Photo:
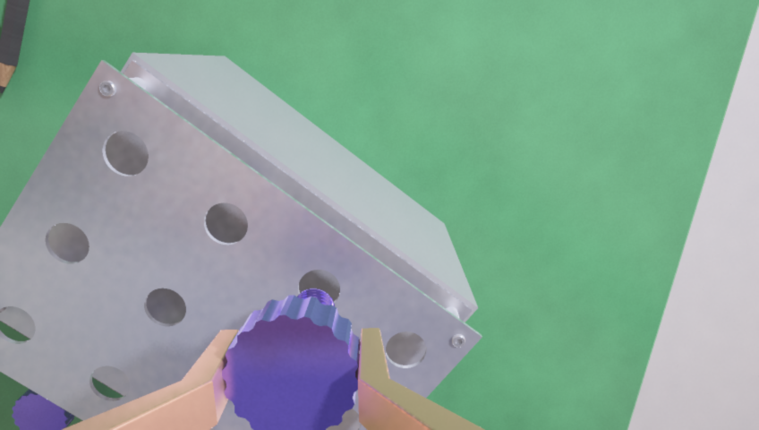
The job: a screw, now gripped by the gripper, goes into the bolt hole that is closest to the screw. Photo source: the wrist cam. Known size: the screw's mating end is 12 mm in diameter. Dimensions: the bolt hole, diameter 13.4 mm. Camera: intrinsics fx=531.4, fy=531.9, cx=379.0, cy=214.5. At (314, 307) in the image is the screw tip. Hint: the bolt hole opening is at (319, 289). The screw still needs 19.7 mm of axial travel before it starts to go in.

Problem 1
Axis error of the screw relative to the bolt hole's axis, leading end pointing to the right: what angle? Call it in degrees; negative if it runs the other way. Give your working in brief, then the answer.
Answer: Leading end at (314, 307)
30 mm back along its center line: (297, 359)
If it were straight, that would be at (298, 367)
The difference has a component of 3.0 px to the left
At about 4.48 px/mm, that's 3.0 / 4.48 = 0.7 mm
Its rear end leans asin(0.7 / 30) = 1° that way, so its leading end points to the right
So: 1
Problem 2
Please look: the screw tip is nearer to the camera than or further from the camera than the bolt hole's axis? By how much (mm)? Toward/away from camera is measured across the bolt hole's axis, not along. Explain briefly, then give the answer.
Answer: Leading end at (314, 307), bolt hole at (319, 289)
Gap along the axis ≈ 19.7 mm
Pushed straight in, it lands at (321, 280)
Its miss has a component of 9.5 px nearer to the camera
Scale that way ≈ 2.93 px/mm
Offset = 9.5 / 2.93 = 3.2 mm
So: Nearer, 3.2 mm
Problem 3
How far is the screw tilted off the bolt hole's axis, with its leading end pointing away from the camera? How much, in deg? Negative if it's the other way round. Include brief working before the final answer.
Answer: If it were straight, the screw would be seen about 27° from end-on
It's seen about 24° from end-on
Its rear end leans 27 - 24 = 3° nearer to the camera, so its leading end points further from the camera
So: 3
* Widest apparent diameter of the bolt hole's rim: 42 px
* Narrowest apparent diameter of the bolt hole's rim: 39 px
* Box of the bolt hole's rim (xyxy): [298, 269, 340, 308]
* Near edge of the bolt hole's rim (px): (324, 270)
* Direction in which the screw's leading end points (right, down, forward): [0.01, -0.22, 0.98]
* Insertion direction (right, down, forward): [0.00, -0.28, 0.96]
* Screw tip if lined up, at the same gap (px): (311, 318)
